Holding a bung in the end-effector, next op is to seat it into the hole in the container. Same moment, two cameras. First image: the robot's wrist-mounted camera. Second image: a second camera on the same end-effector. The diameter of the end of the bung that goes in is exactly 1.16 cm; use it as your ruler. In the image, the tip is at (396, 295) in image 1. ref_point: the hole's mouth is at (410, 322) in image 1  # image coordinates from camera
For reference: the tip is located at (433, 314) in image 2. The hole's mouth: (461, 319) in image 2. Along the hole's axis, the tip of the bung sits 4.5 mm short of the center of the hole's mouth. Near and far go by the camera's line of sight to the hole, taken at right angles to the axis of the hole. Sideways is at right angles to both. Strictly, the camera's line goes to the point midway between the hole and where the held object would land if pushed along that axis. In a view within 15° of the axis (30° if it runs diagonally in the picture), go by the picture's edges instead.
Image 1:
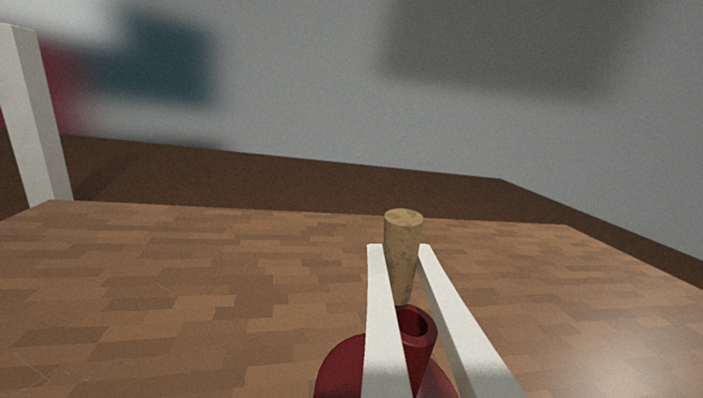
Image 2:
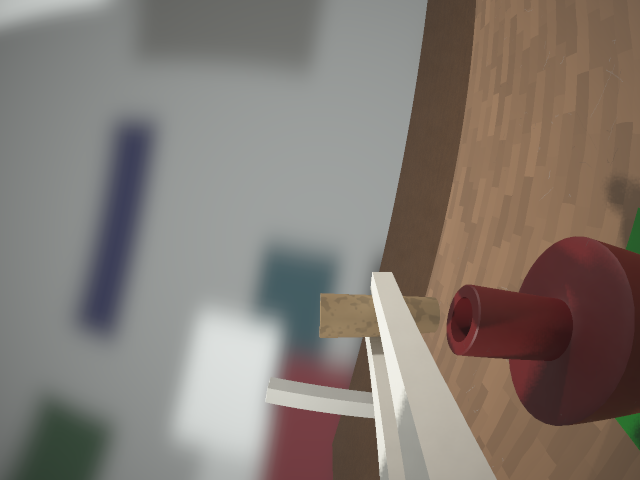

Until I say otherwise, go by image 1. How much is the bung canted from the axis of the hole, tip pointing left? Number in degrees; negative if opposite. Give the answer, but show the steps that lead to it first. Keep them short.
Tip at (396, 295)
30 mm back along its center line: (403, 222)
If it were straight, that would be at (416, 221)
The difference has a component of 11.6 px left
At about 3.16 px/mm, that's 11.6 / 3.16 = 3.7 mm
Its back end leans asin(3.7 / 30) = 7° that way, so its tip points right
Answer: -7
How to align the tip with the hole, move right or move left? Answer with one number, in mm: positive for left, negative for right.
-7.0
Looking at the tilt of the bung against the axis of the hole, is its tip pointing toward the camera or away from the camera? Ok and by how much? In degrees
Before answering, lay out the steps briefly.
Tip at (396, 295)
30 mm back along its center line: (403, 222)
If it were straight, that would be at (416, 221)
The difference has a component of 3.8 px toward the camera
At about 1.18 px/mm, that's 3.8 / 1.18 = 3.2 mm
Its back end leans asin(3.2 / 30) = 6° that way, so its tip points away from the camera
Answer: 6° away
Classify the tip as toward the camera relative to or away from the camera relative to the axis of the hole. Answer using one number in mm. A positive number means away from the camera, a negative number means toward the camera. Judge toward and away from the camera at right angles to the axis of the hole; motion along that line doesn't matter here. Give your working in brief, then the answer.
Image 1: tip at (396, 295), hole at (410, 322)
Image 2: tip at (433, 314), hole at (461, 319)
Let g be the gap along the axis, d the offset away from image 1's camera, and s the offset to the right in image 1
s ≈ -7.0 mm
In image 1 it looks 6.7 mm out along the axis: 0.75 g + 0.66 d + 0.03 s = 6.7
In image 2 it looks -0.3 mm across the axis (down is positive): -0.81 d - 0.58 s = -0.3
Solving: g = 4.5 mm, d = 5.4 mm
Answer: 5.4
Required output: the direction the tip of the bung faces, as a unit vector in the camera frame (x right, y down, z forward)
[0.00, 0.92, 0.40]
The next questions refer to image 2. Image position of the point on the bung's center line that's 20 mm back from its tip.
(364, 315)
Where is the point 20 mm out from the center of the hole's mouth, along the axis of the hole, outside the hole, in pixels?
(390, 309)
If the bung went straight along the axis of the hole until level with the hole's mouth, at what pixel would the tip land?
(447, 316)
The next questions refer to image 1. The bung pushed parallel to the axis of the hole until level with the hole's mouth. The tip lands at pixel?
(394, 304)
